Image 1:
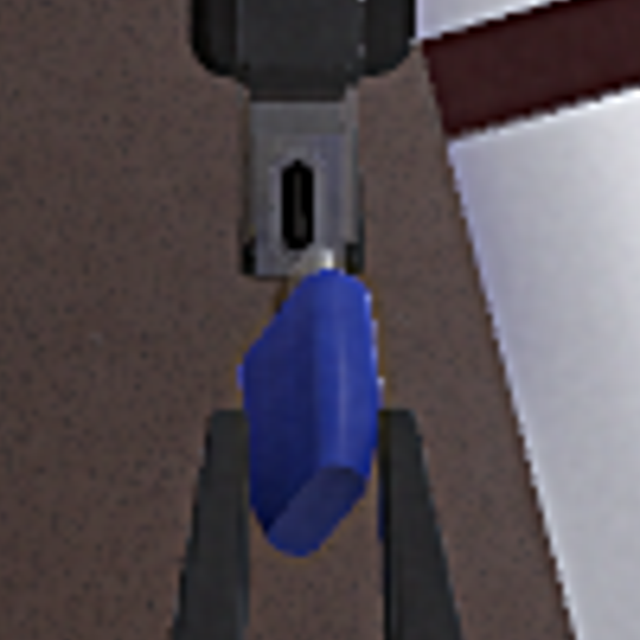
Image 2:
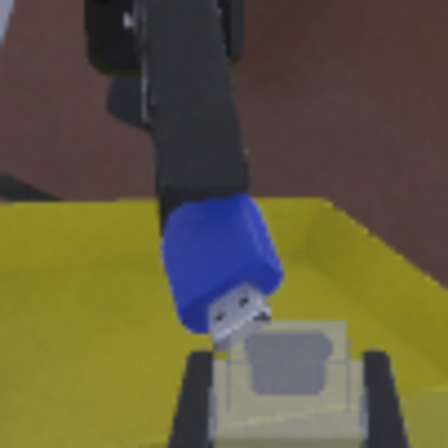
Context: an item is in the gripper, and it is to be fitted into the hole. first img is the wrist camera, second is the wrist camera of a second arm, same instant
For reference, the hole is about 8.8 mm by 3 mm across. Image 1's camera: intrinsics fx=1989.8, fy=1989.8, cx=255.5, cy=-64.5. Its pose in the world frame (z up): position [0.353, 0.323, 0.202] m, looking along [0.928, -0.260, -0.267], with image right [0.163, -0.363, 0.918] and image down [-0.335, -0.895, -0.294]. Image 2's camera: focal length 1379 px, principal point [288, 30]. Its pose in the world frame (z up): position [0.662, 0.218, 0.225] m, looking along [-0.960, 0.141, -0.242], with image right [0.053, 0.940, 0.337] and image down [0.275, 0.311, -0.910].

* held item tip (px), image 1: [301, 276]
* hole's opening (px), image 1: [298, 205]
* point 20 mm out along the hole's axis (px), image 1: [298, 308]
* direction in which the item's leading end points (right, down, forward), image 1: [-0.02, -0.50, 0.87]
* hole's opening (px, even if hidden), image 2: [288, 347]
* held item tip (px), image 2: [242, 332]
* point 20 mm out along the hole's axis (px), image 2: [288, 255]
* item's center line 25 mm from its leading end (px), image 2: [206, 220]
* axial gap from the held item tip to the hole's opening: 2.9 mm
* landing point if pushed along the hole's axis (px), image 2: [241, 346]
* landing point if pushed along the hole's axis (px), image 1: [301, 262]
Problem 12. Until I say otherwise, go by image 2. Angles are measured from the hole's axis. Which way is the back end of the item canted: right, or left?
It's canted left.
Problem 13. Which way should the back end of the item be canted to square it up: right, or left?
It should be canted right.
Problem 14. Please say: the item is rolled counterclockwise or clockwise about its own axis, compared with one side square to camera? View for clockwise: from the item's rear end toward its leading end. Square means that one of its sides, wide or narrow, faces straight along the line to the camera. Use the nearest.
clockwise
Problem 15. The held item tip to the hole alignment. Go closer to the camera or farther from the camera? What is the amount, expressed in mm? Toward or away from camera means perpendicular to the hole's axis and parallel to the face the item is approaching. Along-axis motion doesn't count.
0.0 mm
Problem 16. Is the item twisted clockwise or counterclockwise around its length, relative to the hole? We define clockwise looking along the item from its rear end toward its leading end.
clockwise
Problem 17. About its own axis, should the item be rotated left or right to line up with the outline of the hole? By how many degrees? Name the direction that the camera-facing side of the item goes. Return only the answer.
right, 32 degrees
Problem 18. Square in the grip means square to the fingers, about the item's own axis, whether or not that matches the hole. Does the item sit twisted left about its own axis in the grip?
yes
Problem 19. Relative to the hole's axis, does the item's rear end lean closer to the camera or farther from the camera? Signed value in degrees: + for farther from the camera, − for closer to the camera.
-2
